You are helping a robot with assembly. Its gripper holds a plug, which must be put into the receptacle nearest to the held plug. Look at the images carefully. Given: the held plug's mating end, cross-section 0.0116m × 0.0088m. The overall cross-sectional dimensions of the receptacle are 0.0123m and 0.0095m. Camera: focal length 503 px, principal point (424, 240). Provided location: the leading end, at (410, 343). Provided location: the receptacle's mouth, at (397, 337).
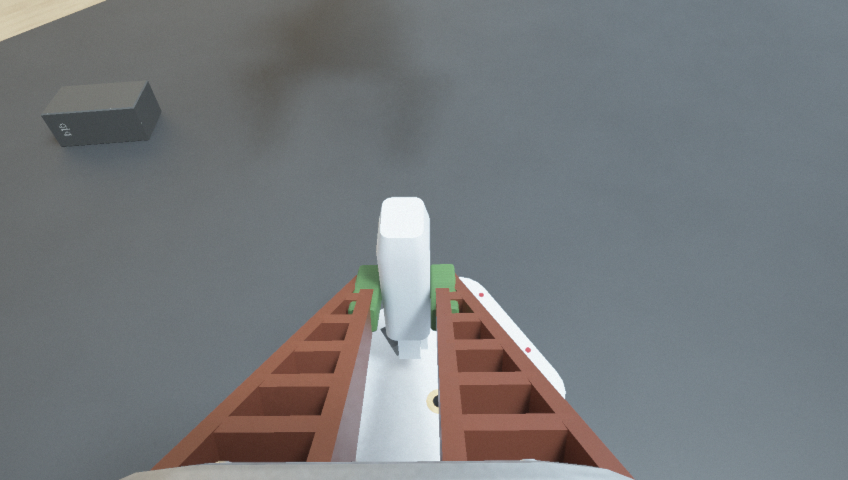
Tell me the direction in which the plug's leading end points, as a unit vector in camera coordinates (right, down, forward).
[0.02, 0.69, 0.72]

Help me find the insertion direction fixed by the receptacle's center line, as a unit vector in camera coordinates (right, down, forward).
[0.02, 0.69, 0.72]

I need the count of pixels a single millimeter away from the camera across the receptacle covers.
2.5

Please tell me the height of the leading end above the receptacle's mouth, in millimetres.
7 mm

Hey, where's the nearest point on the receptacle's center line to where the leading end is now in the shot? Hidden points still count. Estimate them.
(396, 325)

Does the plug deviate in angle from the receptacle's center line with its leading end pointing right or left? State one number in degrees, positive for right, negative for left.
0

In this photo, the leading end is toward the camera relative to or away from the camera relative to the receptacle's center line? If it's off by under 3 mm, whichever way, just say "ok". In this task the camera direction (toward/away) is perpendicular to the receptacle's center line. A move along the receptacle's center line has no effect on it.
Toward

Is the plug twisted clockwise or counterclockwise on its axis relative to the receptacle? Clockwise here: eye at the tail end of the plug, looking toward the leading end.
Clockwise

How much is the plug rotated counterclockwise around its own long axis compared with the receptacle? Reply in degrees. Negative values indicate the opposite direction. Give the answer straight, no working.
-31

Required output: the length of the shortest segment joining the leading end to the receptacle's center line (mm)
8 mm
